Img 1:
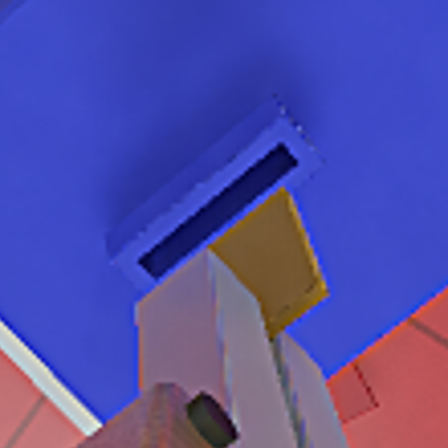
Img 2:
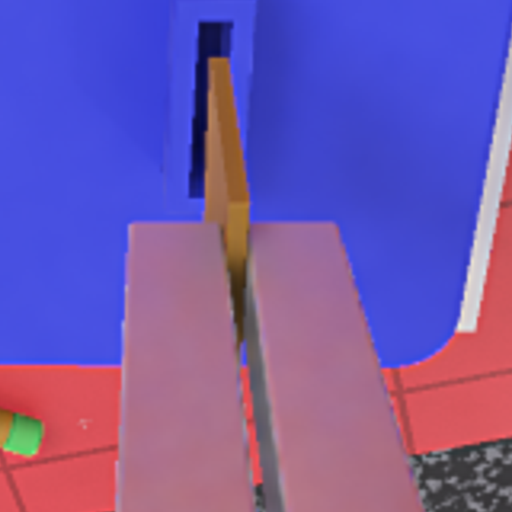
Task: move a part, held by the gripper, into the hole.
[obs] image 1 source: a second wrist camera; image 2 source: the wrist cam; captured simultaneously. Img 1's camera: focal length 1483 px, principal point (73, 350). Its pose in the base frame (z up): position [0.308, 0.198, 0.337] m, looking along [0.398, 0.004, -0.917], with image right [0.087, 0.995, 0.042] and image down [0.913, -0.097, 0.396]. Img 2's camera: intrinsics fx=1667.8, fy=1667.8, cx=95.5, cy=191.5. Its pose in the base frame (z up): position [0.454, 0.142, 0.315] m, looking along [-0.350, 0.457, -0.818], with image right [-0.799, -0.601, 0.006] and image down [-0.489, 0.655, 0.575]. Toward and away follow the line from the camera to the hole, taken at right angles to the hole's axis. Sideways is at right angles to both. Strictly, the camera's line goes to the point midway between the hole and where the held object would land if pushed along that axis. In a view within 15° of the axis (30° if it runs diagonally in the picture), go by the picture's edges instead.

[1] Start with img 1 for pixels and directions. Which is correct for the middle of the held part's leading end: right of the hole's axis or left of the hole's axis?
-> Left
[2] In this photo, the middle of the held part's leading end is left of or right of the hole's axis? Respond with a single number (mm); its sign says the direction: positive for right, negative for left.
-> -1.9
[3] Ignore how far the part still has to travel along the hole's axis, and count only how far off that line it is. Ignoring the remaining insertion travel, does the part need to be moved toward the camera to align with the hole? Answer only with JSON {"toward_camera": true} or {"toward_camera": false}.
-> {"toward_camera": true}
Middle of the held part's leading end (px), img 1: (216, 247)
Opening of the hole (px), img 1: (217, 212)
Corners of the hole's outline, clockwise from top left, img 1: (136, 261), (281, 141), (299, 163), (155, 281)
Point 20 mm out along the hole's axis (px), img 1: (237, 261)
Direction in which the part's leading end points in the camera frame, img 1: [0.00, -0.44, 0.90]
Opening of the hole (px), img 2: (209, 112)
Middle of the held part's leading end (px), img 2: (215, 147)
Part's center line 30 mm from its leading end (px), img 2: (233, 293)
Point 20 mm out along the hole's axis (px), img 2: (220, 207)
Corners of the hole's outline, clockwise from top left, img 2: (198, 20), (233, 20), (220, 198), (187, 198)
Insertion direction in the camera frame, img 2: [-0.01, -0.58, 0.82]
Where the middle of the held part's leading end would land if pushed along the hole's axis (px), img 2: (209, 99)
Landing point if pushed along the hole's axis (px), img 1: (206, 222)
